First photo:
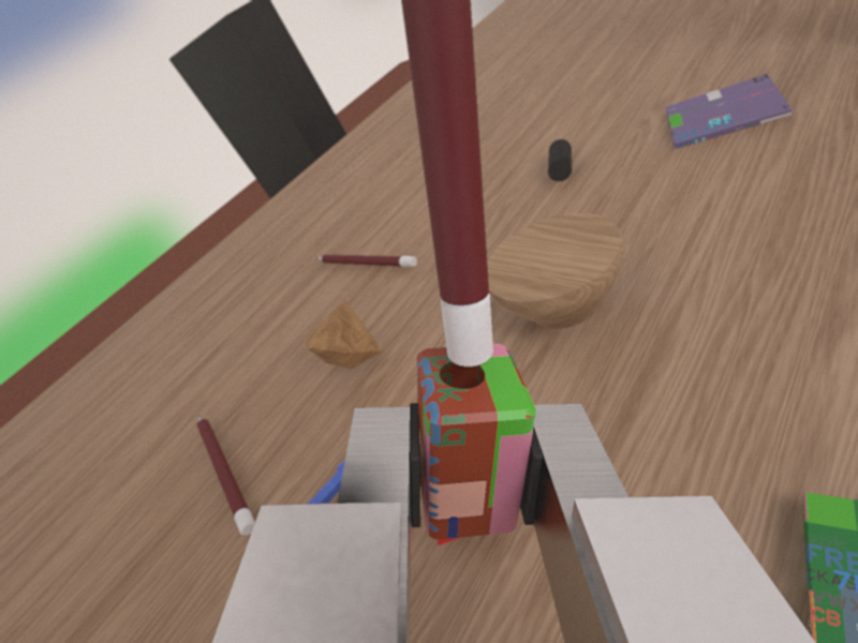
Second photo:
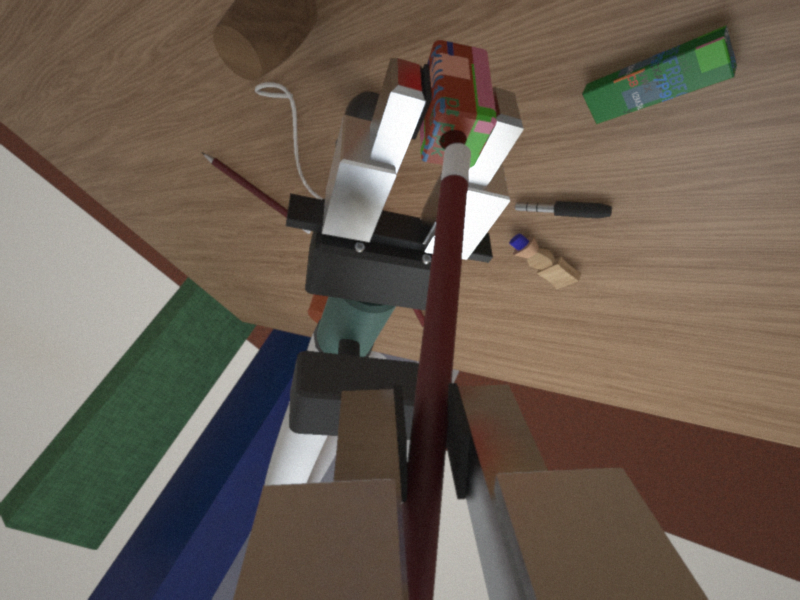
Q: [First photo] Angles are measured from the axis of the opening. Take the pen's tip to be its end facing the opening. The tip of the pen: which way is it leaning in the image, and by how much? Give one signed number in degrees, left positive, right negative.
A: -7°

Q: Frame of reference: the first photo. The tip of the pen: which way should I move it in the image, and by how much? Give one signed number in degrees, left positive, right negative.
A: 7°

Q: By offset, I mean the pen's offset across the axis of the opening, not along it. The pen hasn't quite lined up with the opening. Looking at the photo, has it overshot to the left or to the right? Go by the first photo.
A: It has overshot to the right.

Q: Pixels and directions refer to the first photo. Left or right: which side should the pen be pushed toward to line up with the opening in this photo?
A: left

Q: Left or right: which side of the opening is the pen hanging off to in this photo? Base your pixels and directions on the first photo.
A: right

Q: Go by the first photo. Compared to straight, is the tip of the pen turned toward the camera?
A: No
